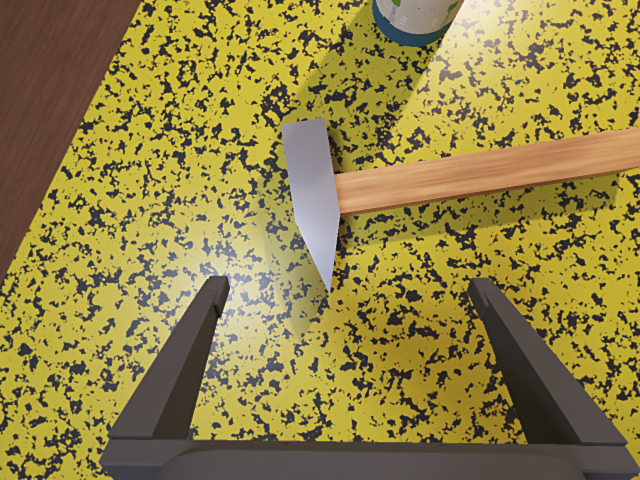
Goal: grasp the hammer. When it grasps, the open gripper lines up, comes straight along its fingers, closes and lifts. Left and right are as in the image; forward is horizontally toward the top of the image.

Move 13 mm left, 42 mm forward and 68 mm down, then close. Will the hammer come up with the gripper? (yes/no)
no

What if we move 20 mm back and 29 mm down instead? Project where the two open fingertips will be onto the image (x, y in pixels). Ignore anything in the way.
[244, 319] and [445, 320]

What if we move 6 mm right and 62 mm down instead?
[267, 275] and [435, 277]

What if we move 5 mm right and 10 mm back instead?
[240, 305] and [480, 307]
